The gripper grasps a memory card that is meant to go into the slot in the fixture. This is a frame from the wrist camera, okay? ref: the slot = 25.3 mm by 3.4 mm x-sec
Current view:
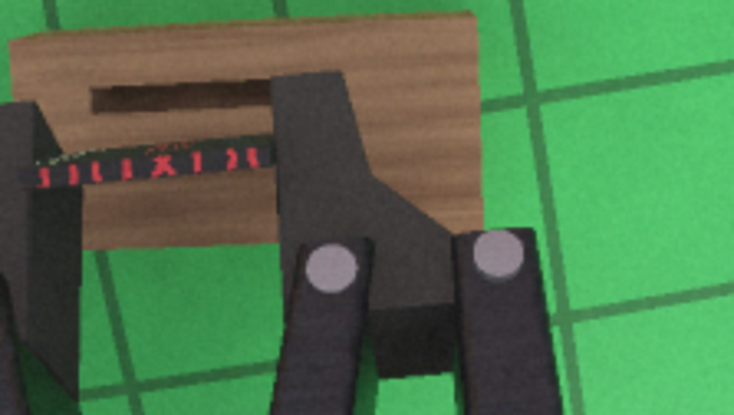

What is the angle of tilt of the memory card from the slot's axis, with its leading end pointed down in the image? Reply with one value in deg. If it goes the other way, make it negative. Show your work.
Leading end at (186, 149)
30 mm back along its center line: (145, 166)
If it were straight, that would be at (136, 200)
The difference has a component of 33.6 px up in the image
At about 10.42 px/mm, that's 33.6 / 10.42 = 3.2 mm
Its rear end leans asin(3.2 / 30) = 6° that way, so its leading end points down in the image
Answer: 6
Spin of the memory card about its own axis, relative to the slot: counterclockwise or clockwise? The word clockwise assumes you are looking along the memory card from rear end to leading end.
counterclockwise
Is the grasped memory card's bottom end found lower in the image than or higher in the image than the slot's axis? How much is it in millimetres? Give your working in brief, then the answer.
Leading end at (186, 149), slot at (190, 96)
Gap along the axis ≈ 7.3 mm
Pushed straight in, it lands at (195, 140)
Its miss has a component of 44.2 px down in the image
Scale that way ≈ 8.12 px/mm
Offset = 44.2 / 8.12 = 5.4 mm
Answer: lower, 5.4 mm
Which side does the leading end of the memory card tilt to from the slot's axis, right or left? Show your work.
Leading end at (186, 149)
30 mm back along its center line: (145, 166)
If it were straight, that would be at (136, 200)
The difference has a component of 10.0 px right
At about 10.3 px/mm, that's 10.0 / 10.3 = 1.0 mm
Its rear end leans asin(1.0 / 30) = 2° that way, so its leading end points left
Answer: left
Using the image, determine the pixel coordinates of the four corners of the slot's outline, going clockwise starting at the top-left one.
(89, 87), (293, 77), (294, 105), (91, 114)
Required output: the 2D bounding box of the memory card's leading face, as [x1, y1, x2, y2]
[85, 131, 288, 168]
